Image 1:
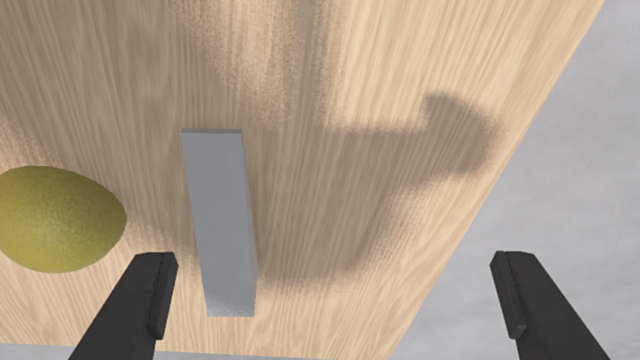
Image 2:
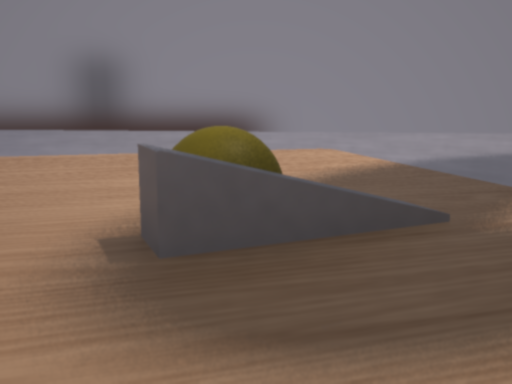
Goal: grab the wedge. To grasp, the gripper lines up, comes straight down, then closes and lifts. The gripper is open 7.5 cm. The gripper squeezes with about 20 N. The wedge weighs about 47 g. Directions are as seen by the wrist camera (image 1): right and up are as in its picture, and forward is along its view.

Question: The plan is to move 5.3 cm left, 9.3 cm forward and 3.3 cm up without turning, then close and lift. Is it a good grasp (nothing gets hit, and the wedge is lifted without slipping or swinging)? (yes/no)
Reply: no
